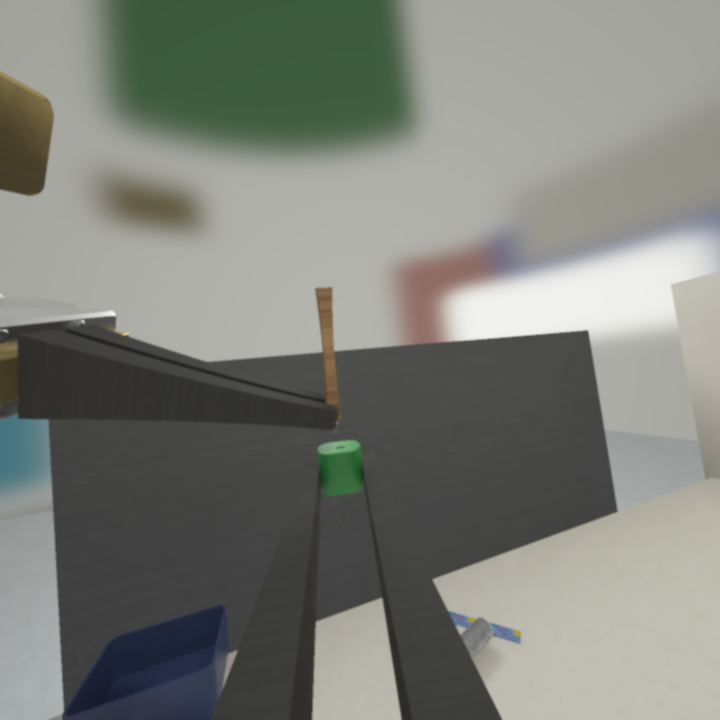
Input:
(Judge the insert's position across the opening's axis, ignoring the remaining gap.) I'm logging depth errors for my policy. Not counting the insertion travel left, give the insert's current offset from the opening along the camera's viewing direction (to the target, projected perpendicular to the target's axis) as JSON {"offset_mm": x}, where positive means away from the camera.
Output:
{"offset_mm": 5}
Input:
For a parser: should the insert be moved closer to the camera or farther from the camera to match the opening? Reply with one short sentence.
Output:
It should be moved closer to the camera.
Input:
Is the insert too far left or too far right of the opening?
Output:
left
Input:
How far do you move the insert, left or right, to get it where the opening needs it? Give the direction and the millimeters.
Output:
2 mm right
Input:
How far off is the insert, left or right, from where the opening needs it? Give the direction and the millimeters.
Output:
2 mm left
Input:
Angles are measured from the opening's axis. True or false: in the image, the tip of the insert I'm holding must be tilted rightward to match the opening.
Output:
True
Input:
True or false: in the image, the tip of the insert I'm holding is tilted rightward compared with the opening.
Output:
False
